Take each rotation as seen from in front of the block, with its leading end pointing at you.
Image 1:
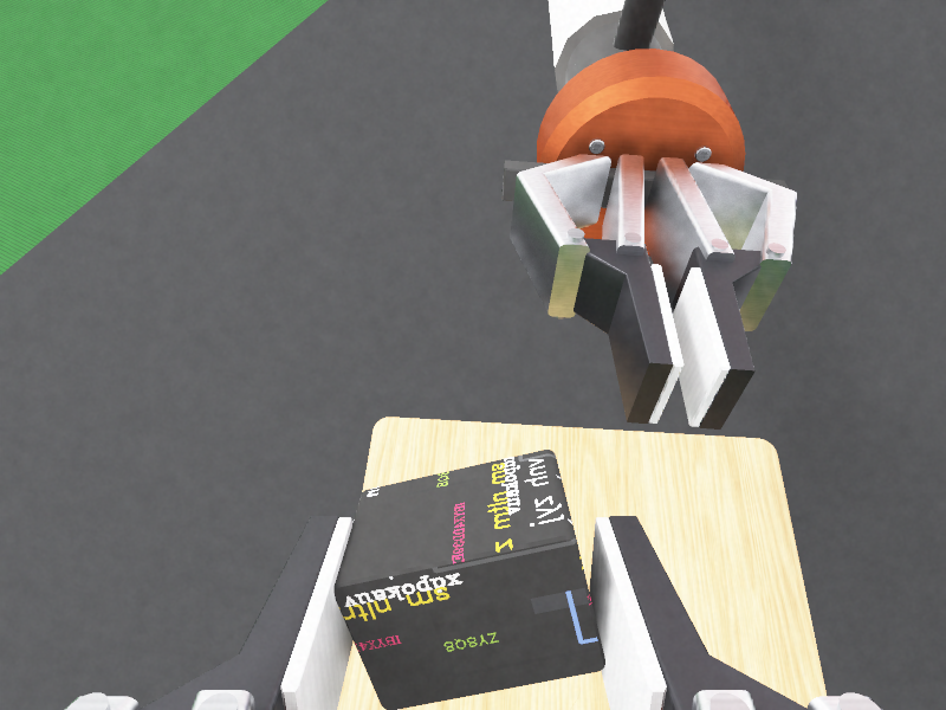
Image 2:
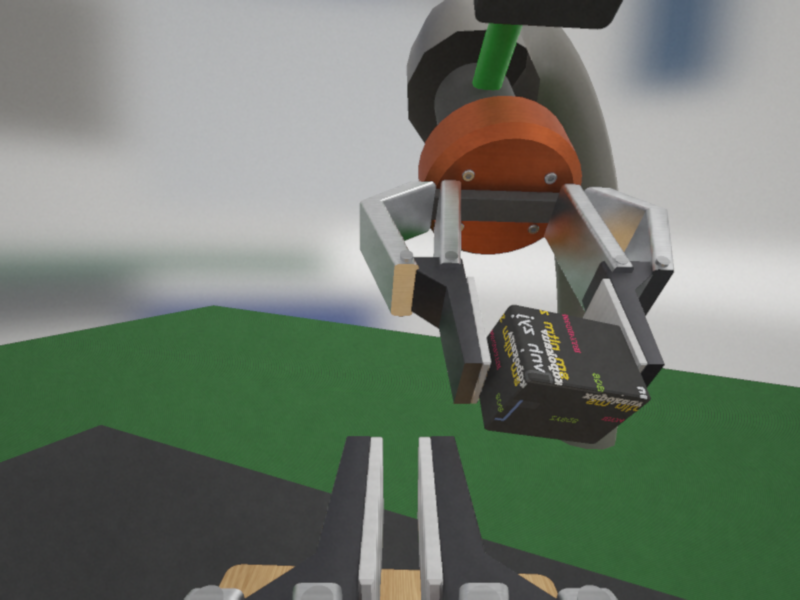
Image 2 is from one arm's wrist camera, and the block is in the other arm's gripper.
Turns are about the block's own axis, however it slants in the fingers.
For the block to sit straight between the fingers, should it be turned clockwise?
no

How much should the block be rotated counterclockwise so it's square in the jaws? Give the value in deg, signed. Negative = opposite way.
14
